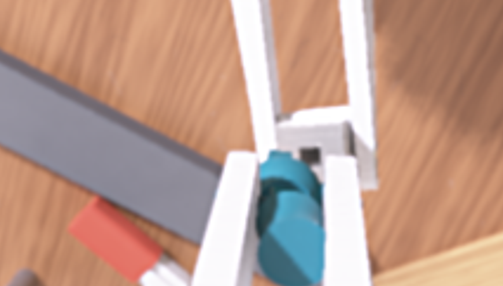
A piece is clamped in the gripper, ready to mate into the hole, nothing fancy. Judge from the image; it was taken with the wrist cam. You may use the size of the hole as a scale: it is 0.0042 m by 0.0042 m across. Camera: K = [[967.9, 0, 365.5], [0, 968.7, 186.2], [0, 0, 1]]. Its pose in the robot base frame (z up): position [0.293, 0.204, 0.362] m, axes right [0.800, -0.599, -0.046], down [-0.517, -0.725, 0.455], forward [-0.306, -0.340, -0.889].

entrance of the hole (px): (310, 158)
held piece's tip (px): (277, 161)
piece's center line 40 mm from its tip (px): (291, 232)
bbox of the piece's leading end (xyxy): [263, 147, 292, 175]
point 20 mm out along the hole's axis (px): (298, 170)
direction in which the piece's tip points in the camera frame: [-0.13, -0.25, 0.96]
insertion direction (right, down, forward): [0.05, -0.13, 0.99]

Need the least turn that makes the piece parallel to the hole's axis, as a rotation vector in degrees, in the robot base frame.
[-11, -4, 3]

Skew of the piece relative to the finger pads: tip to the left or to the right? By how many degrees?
left, 5°

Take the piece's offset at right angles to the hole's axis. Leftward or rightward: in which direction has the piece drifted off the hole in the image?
Leftward

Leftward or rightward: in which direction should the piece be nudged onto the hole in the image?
Rightward

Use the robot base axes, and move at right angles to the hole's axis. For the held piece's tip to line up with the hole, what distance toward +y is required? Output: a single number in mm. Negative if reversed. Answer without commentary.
-3.1

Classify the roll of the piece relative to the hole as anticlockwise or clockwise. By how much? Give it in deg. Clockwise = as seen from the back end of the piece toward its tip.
Unclear from this view: probably between 40° clockwise and 12° clockwise. A closer look or another angle would help.

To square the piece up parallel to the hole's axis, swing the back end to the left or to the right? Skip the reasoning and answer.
left

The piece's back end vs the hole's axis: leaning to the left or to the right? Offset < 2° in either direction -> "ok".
right

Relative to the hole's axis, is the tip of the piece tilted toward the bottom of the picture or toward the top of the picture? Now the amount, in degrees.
up, 7°

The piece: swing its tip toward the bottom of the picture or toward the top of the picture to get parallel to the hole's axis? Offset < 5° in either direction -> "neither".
down

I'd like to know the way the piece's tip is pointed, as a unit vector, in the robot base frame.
[-0.27, -0.07, -0.96]

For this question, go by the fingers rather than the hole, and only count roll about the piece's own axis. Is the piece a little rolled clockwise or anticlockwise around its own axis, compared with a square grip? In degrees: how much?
Can't tell exactly from this view: probably between 25° clockwise and 2° anticlockwise. A closer look or another angle would help.

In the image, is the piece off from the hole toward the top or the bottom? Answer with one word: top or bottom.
top

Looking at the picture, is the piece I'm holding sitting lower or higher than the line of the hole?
higher
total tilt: 12°
